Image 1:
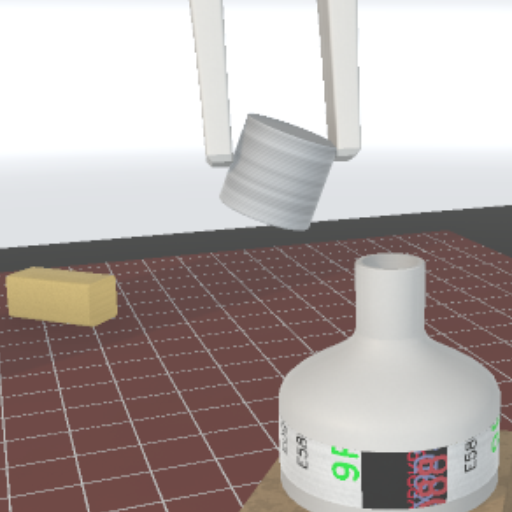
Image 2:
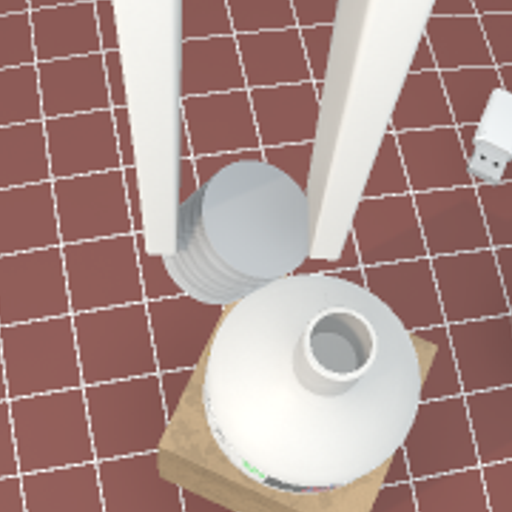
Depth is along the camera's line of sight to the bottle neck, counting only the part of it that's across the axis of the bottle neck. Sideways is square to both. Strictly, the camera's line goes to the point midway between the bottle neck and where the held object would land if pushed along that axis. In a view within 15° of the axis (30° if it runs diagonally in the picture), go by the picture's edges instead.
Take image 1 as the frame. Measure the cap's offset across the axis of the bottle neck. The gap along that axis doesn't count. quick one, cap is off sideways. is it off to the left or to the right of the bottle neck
to the left
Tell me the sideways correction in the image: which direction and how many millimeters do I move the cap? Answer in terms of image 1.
Right, 27.4 mm
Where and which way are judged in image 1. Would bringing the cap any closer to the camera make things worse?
No
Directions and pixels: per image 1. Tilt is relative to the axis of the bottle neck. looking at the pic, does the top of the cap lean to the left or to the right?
right
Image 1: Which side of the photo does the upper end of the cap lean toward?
The right.
